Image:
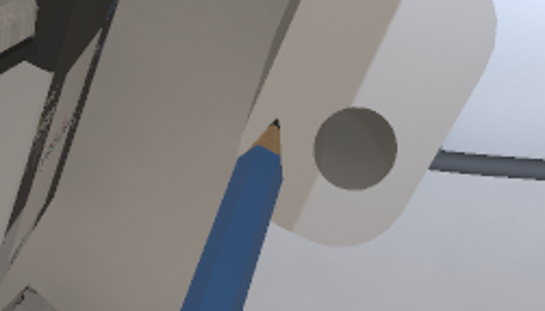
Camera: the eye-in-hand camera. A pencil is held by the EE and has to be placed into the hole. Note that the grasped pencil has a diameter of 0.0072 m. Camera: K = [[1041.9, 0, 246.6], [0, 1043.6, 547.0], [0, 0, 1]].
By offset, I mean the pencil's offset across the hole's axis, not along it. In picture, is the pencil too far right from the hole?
No
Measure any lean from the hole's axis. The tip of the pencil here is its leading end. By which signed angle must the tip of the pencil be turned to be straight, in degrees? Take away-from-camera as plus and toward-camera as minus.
+5.5°
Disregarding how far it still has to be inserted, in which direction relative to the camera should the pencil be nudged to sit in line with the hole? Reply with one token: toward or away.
away
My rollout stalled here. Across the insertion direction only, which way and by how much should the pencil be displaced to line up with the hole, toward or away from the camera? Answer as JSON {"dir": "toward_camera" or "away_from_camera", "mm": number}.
{"dir": "away_from_camera", "mm": 5}
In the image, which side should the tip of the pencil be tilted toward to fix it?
Left
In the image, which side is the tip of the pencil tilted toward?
Right
